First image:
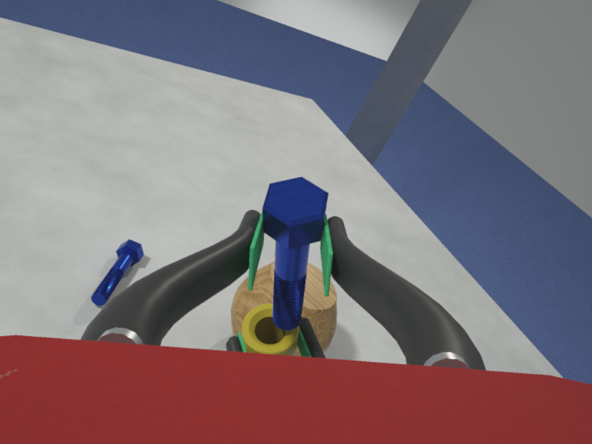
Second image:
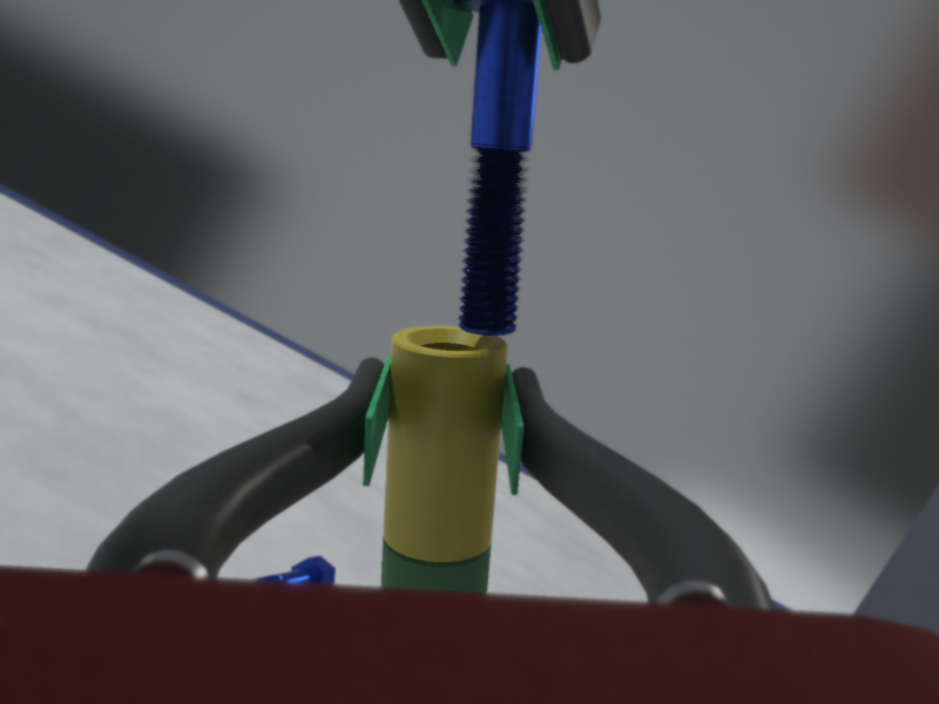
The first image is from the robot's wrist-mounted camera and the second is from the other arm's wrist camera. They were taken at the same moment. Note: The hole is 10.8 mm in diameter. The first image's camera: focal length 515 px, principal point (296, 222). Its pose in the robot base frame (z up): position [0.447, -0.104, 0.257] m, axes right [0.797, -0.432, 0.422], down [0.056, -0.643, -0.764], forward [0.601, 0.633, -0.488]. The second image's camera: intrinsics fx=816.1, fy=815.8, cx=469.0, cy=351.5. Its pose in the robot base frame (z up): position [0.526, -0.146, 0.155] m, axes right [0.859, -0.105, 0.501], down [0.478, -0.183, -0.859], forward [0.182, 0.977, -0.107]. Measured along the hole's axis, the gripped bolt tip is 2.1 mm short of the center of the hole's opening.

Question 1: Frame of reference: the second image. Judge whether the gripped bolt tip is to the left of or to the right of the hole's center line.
Right

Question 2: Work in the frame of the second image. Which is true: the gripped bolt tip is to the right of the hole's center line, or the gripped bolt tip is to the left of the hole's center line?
Right
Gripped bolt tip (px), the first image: (286, 318)
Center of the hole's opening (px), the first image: (270, 327)
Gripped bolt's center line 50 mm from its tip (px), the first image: (294, 222)
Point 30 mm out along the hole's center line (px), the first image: (271, 277)
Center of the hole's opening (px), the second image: (450, 339)
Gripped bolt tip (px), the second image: (486, 329)
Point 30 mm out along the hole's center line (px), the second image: (462, 154)
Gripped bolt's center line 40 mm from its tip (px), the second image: (506, 76)
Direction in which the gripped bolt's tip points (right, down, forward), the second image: [-0.07, 0.96, 0.26]
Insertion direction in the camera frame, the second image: [-0.07, 0.96, 0.26]
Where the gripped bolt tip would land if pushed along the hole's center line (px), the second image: (486, 341)
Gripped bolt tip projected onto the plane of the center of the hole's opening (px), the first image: (286, 321)

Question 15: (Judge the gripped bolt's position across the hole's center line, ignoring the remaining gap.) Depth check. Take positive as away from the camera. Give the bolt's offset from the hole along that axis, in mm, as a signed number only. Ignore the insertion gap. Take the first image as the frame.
+2.6

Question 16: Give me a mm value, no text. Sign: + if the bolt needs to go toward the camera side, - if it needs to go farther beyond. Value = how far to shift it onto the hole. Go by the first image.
2.6

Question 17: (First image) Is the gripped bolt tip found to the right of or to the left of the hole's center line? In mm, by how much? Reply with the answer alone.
Right, 5.4 mm

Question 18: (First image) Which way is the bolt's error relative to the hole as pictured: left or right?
Right
